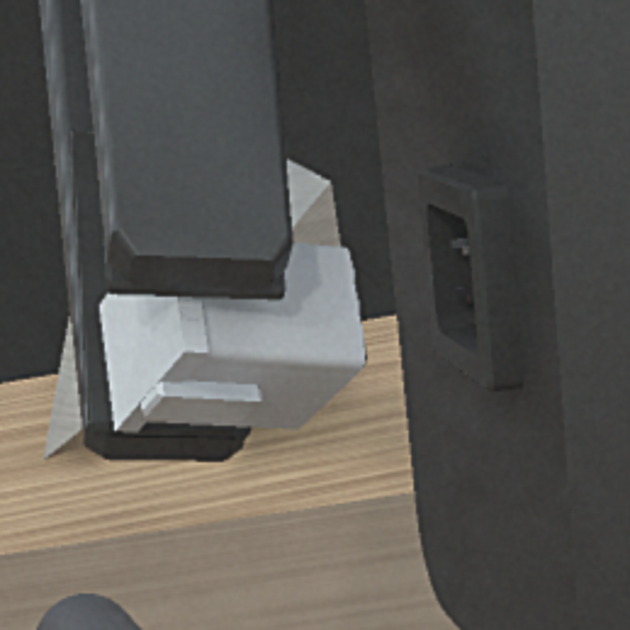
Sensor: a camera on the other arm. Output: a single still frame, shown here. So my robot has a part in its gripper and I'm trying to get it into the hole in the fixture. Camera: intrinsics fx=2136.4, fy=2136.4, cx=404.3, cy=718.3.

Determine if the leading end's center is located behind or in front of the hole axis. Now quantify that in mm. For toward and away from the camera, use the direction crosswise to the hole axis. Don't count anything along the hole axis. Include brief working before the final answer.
Leading end at [323, 340], hole at [451, 277]
Gap along the axis ≈ 12.4 mm
Pushed straight in, it lands at [465, 320]
Its miss has a component of 8.0 px toward the viewer
Scale that way ≈ 2.68 px/mm
Offset = 8.0 / 2.68 = 3.0 mm
Final answer: In front, 3.0 mm
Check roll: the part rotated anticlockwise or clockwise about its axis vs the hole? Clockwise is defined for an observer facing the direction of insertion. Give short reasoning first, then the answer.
Across its leading end, its midline runs from [314, 281] to [332, 400]
Matched to the hole, that would run from [331, 275] to [316, 405]
So it's rolled about 33° anticlockwise
Final answer: Anticlockwise
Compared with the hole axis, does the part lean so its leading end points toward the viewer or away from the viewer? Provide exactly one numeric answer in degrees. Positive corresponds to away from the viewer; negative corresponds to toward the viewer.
+17
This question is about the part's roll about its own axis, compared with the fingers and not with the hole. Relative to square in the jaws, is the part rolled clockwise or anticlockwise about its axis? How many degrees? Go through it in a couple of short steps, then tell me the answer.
Across its leading end, its midline runs from [314, 281] to [332, 400]
Square in the fingers, that would run from [309, 289] to [338, 393]
So it's rolled about 13° clockwise
Final answer: Clockwise, 13°
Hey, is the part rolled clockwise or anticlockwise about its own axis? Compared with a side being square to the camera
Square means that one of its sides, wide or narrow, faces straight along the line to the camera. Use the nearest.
Anticlockwise
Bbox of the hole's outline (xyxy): [425, 201, 479, 357]
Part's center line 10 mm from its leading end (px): [214, 332]
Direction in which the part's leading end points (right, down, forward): [0.88, -0.02, 0.48]
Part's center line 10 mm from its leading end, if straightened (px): [206, 357]
